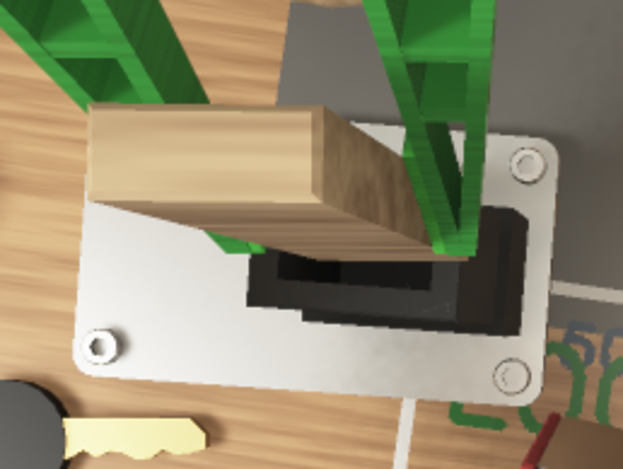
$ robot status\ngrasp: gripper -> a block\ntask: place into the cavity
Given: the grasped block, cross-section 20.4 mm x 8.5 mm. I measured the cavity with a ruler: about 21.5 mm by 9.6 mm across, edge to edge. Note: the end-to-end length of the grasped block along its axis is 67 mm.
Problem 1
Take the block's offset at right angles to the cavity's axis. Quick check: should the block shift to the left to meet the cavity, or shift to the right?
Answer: It should shift to the left.
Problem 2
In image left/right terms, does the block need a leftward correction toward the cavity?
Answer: Yes
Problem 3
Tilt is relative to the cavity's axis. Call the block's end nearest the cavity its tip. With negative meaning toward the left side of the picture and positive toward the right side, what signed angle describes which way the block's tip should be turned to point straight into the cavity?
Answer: -2°
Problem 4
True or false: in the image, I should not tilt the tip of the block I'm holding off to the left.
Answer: False
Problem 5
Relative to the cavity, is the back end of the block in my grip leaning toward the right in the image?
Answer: No
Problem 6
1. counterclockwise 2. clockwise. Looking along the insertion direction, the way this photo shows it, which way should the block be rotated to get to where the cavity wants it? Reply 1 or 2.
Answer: 2
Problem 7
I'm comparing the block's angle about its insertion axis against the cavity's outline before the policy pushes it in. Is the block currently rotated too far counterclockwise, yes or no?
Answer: Yes.
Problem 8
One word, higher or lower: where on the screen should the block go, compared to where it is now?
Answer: lower
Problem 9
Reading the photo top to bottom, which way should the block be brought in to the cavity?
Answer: Toward the bottom
